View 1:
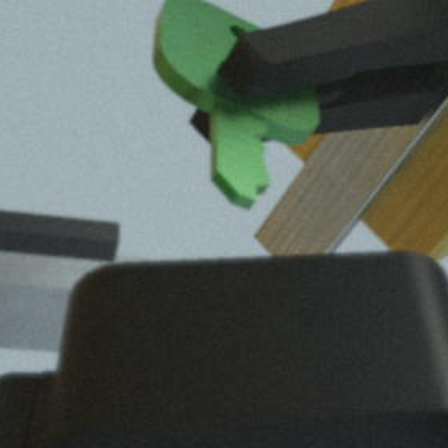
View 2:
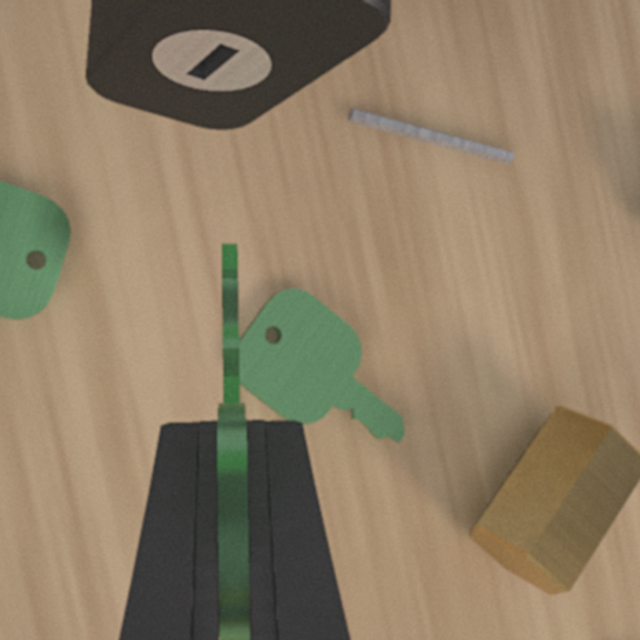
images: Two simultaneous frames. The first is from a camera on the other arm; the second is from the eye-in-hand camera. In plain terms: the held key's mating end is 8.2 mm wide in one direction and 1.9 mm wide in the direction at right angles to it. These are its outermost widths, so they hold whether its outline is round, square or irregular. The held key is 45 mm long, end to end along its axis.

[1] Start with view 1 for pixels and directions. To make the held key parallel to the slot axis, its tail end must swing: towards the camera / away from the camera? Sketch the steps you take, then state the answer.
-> Tip at (243,202)
30 mm back along its center line: (237,73)
If it were straight, that would be at (237,86)
The difference has a component of 12.7 px towards the camera
At about 6.08 px/mm, that's 12.7 / 6.08 = 2.1 mm
Its tail end leans asin(2.1 / 30) = 4° that way, so its tip points away from the camera
=> Away
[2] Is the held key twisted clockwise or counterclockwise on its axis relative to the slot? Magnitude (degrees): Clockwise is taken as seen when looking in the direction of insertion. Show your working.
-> Across its tip, its midline runs from (235,198) to (252,205)
Matched to the slot, that would run from (234,202) to (253,201)
So it's rolled about 30° counterclockwise
=> Counterclockwise, 30°
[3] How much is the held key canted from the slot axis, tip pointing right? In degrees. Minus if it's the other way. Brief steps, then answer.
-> Tip at (243,202)
30 mm back along its center line: (237,73)
If it were straight, that would be at (237,86)
The difference has a component of 1.2 px right
At about 6.73 px/mm, that's 1.2 / 6.73 = 0.2 mm
Its tail end leans asin(0.2 / 30) = 0° that way
=> 0
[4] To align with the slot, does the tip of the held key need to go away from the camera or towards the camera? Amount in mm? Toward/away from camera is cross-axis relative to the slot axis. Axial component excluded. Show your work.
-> View 1: tip at (243,202), slot at (249,347)
View 2: tip at (229,246), slot at (212,62)
Let g be the gap along the axis, d the offset away from view 1's camera, and s the offset to the right in view 1
s ≈ 0.2 mm
In view 1 it looks 18.1 mm out along the axis: 0.7 g - 0.71 d = 18.1
In view 2 it looks 3.3 mm across the axis (right is positive): -0.89 d + 0.46 s = 3.3
Solving: g = 22.2 mm, d = -3.6 mm
=> Away, 3.6 mm
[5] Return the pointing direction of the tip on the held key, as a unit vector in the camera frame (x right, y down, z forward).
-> [0.07, 0.69, -0.72]
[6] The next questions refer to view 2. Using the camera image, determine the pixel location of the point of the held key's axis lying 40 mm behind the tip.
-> (234,594)
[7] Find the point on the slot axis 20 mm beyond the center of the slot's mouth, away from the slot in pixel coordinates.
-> (203,223)
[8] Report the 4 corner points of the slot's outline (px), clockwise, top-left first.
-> (185,73), (220,42), (240,50), (204,80)
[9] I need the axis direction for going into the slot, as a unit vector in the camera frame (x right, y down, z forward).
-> [0.04, -0.99, 0.14]
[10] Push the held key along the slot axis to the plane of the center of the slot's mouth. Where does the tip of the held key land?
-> (238,70)
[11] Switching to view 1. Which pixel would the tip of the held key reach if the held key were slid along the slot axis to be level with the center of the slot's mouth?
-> (250,323)
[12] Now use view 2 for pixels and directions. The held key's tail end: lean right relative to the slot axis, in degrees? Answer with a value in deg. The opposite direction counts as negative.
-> 4
